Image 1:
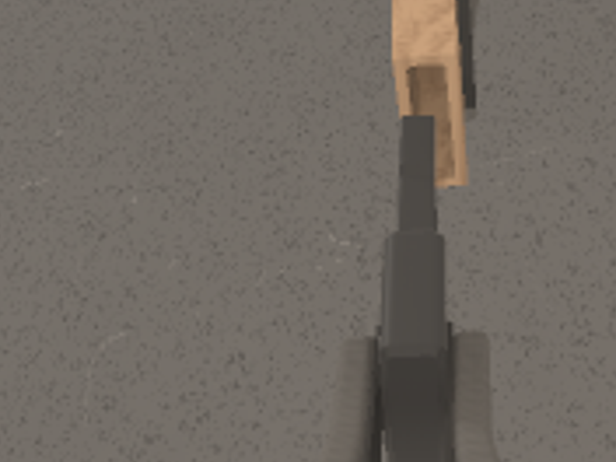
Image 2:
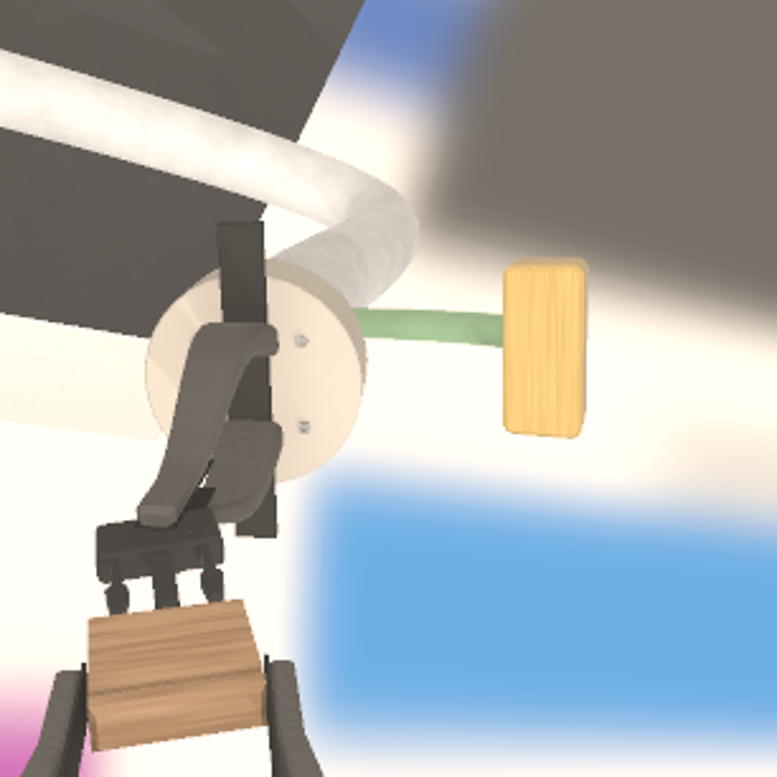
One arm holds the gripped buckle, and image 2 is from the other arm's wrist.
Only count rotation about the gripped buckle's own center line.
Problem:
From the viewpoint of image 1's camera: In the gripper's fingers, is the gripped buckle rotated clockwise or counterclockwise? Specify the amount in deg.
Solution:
2° clockwise
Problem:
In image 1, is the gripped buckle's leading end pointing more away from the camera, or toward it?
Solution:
away
